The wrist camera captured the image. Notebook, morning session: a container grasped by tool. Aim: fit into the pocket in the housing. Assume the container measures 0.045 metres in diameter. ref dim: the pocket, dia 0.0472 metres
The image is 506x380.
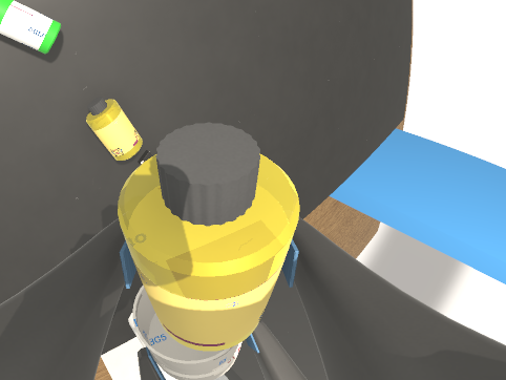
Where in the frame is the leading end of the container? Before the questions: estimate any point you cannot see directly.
x=209, y=303
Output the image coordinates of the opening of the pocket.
x=189, y=310
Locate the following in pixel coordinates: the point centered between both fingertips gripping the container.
x=208, y=226
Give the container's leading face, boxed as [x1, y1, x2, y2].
[161, 264, 257, 347]
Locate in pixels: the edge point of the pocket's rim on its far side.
x=186, y=265
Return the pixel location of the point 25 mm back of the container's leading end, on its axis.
x=209, y=277
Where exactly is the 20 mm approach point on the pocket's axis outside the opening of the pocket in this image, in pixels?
x=185, y=291
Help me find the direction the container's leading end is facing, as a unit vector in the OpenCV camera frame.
[0.00, 0.83, 0.56]
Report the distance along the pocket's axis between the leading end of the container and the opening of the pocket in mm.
3 mm
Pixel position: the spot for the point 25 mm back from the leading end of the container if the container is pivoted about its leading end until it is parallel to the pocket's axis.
x=209, y=277
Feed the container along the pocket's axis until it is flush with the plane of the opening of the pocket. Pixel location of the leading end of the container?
x=209, y=306
